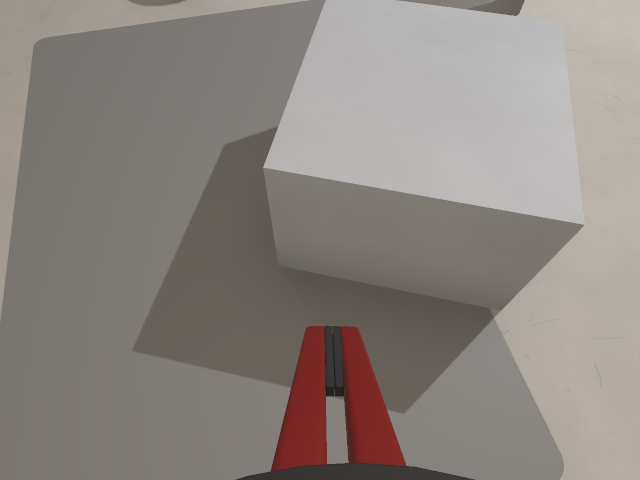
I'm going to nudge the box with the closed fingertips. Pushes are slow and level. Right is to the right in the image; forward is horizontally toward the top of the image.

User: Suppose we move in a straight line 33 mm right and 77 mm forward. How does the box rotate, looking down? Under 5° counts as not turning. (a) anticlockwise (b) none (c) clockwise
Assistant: b
